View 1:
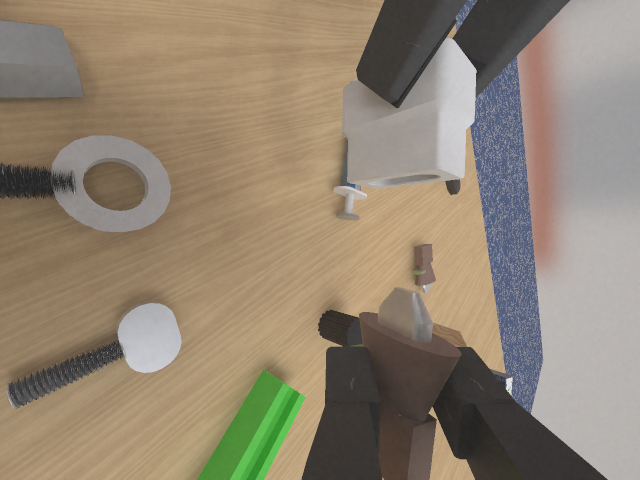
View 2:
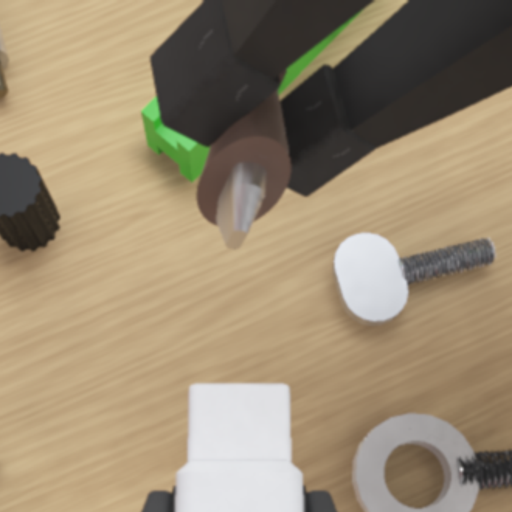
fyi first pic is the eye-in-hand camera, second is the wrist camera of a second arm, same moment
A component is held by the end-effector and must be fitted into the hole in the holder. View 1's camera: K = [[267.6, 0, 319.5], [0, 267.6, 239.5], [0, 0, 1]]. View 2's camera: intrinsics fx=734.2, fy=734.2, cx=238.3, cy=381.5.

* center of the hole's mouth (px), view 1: [402, 180]
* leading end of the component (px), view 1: [406, 290]
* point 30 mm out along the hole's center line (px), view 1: [398, 307]
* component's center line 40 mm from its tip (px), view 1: [386, 458]
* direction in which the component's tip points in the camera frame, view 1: [0.11, -0.99, -0.01]
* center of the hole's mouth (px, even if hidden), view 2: [239, 401]
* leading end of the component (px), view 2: [236, 240]
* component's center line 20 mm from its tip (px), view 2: [247, 131]
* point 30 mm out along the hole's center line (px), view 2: [239, 219]
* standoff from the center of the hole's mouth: 26 mm
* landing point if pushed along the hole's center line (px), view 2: [236, 399]
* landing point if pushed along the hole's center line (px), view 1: [409, 180]
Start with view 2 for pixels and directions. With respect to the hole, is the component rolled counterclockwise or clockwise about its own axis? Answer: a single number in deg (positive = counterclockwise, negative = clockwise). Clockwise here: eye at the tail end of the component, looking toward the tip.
15
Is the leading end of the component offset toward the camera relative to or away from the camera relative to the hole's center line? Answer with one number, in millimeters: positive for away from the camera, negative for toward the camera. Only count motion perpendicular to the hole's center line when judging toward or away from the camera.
-2
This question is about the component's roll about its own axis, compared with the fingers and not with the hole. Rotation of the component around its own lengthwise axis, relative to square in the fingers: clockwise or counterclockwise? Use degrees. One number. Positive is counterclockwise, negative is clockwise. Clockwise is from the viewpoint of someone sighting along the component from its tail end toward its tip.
-31
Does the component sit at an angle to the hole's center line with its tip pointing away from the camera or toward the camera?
toward
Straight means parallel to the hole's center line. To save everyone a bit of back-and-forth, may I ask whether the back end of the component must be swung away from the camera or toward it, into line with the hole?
Toward
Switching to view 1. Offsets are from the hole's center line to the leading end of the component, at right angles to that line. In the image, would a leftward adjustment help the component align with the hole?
Yes
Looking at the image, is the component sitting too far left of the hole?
No
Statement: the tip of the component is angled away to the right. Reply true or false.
true
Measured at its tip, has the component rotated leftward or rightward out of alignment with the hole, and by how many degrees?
Rightward, 5°
